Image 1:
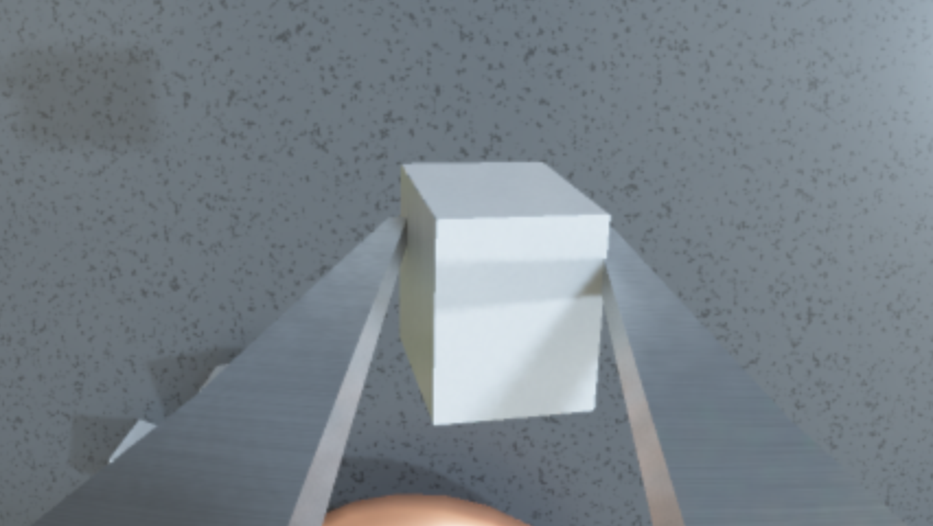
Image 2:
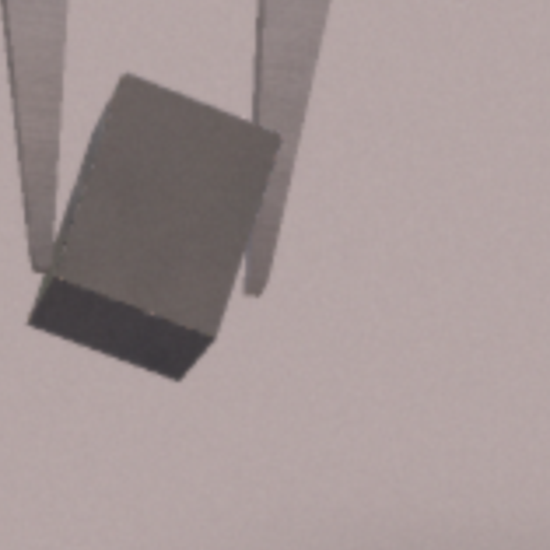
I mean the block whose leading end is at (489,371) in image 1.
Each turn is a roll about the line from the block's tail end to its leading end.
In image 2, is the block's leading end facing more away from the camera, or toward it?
Toward
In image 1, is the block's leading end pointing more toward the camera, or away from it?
Away
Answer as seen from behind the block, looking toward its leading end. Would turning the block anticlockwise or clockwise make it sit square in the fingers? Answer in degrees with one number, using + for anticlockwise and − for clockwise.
-15
